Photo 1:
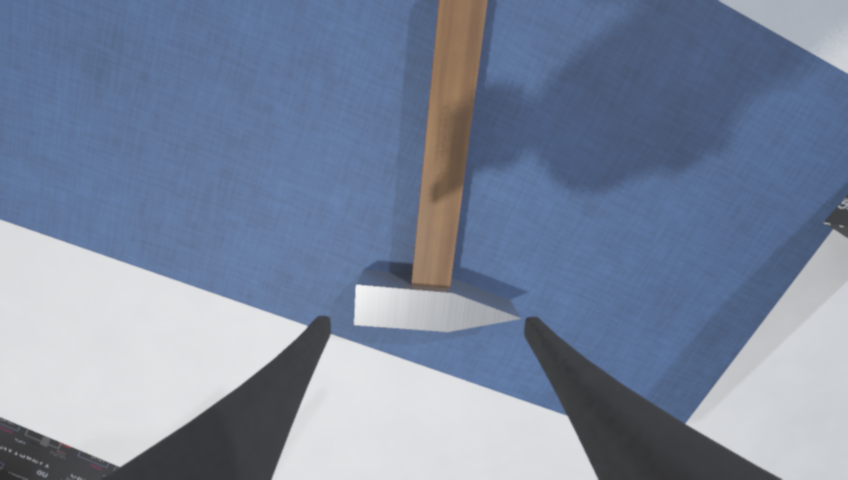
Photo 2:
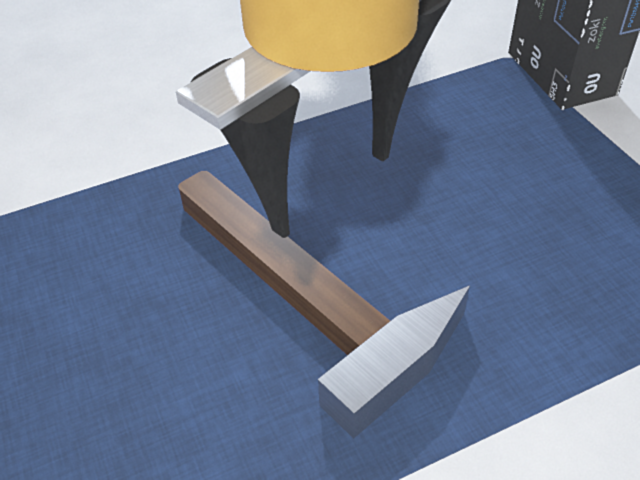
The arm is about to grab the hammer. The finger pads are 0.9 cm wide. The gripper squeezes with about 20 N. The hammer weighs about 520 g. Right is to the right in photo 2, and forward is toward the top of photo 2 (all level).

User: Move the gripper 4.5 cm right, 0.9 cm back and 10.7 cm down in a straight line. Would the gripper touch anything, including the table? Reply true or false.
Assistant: true
